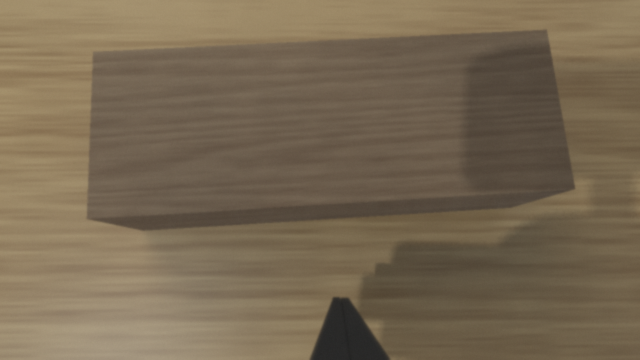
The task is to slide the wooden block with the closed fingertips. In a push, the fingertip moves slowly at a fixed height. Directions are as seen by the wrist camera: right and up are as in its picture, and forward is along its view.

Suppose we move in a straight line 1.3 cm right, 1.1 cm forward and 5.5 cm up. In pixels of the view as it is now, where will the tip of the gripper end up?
(375, 152)

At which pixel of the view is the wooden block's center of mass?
(326, 139)

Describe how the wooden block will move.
It slides, and turns counterclockwise by about 15° (seen from above).
